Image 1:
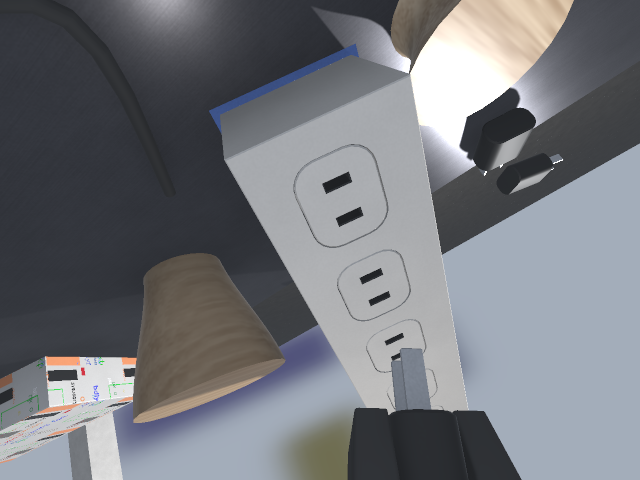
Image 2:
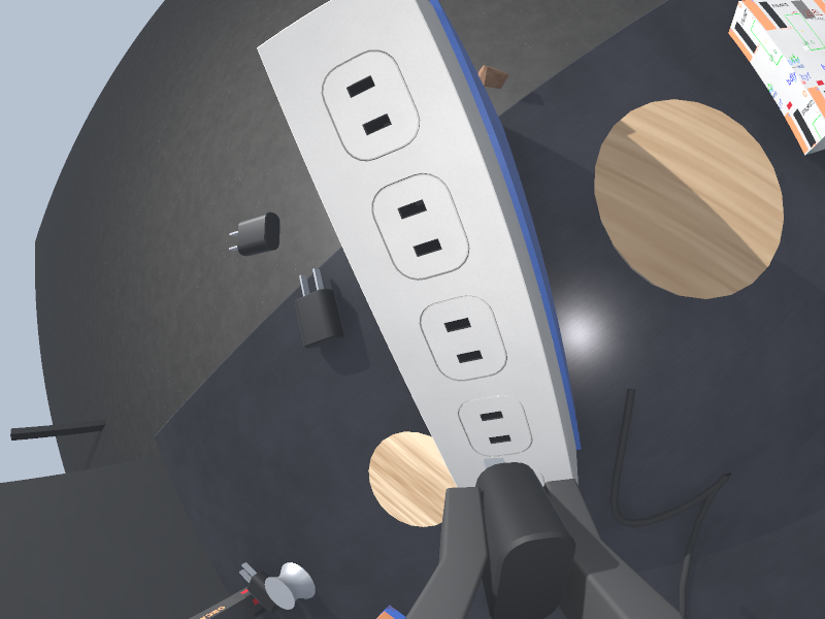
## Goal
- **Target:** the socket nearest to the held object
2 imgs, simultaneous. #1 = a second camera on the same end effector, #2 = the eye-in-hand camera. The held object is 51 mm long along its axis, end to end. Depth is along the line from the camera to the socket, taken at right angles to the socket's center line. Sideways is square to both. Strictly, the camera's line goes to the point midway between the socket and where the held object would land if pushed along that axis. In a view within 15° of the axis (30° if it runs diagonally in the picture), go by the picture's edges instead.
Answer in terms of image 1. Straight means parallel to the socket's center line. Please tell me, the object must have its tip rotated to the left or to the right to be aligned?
To the left.

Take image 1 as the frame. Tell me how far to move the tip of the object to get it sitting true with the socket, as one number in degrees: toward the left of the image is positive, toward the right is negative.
23°

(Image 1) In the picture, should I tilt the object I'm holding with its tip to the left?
Yes

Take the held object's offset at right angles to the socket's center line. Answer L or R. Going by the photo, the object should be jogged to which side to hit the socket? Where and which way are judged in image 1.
R

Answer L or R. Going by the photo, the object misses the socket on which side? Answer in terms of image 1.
L

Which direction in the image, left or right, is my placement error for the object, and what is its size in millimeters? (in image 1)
Left, 2.7 mm

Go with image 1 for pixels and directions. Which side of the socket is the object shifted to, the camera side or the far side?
The far side, 2.9 mm.

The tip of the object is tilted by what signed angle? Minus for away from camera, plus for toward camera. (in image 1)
+13°
